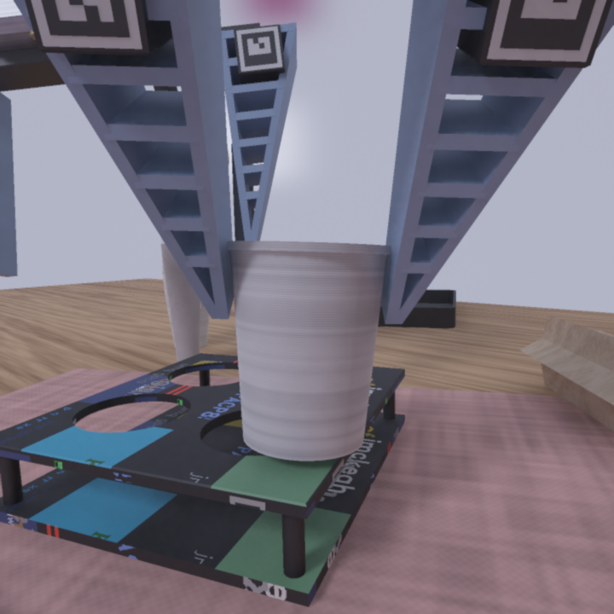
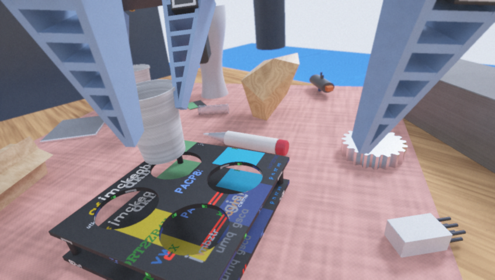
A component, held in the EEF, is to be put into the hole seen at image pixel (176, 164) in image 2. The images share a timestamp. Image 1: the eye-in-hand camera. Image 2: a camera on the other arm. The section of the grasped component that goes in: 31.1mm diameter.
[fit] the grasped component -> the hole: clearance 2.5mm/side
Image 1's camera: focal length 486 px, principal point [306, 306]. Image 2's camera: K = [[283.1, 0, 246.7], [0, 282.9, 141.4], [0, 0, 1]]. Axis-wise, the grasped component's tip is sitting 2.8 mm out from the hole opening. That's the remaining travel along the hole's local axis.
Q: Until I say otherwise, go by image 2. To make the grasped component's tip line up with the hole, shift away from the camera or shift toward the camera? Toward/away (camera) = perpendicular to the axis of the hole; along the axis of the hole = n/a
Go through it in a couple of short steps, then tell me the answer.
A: Image 2: tip at [164, 152], hole at [176, 164]
Image 1: tip at [303, 436], hole at [263, 428]
Let g be the gap along the axis, d the offset away from image 2's camera, and s the offset to the right in image 2
s ≈ -5.8 mm
In image 2 it looks 10.6 mm out along the axis: 0.86 g + 0.51 d + 0.01 s = 10.6
In image 1 it looks -2.5 mm out along the axis: 0.93 g - 0.35 d - 0.11 s = -2.5
Solving: g = 2.7 mm, d = 16.3 mm
Final answer: Toward
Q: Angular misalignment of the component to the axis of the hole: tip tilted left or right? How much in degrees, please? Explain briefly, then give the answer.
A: Tip at [164, 152]
30 mm back along its center line: [153, 116]
If it were straight, that would be at [155, 115]
The difference has a component of 2.7 px left
At about 1.5 px/mm, that's 2.7 / 1.5 = 1.8 mm
Its back end leans asin(1.8 / 30) = 3° that way, so its tip points right
Final answer: Right, 3 degrees
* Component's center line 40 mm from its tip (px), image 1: [307, 282]
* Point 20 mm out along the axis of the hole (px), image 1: [261, 360]
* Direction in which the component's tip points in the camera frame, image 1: [-0.03, 0.99, 0.10]
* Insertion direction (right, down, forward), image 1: [0.02, 0.99, 0.14]
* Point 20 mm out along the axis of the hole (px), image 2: [170, 139]
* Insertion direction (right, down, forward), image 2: [0.07, 0.88, 0.47]
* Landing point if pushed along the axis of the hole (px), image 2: [165, 155]
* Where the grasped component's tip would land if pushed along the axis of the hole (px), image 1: [303, 446]
